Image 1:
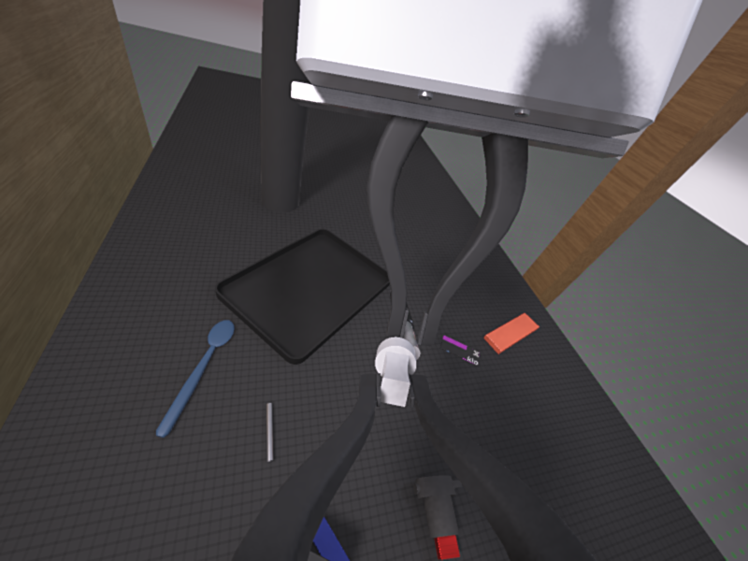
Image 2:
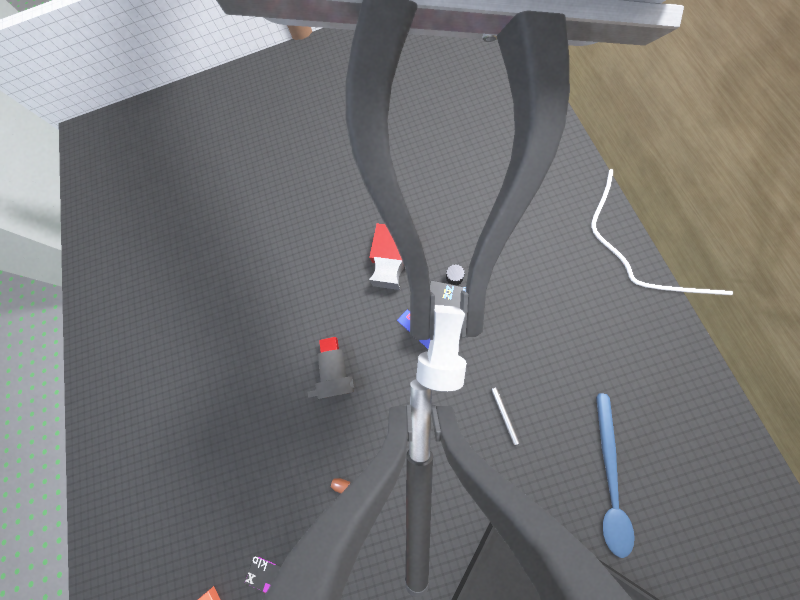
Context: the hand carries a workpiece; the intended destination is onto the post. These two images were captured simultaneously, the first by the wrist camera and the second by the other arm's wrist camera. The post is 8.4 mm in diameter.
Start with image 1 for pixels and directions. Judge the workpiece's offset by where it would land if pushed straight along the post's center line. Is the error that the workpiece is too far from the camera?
No

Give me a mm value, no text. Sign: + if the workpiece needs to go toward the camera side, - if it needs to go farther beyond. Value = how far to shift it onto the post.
-1.5

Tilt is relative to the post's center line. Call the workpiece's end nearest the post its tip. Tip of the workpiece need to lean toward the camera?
No

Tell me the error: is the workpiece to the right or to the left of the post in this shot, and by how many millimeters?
To the left, 7.2 millimeters

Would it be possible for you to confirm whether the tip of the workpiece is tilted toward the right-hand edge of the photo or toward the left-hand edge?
It is tilted toward the right-hand edge.

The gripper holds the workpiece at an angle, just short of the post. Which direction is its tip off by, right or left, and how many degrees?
Right, 6 degrees
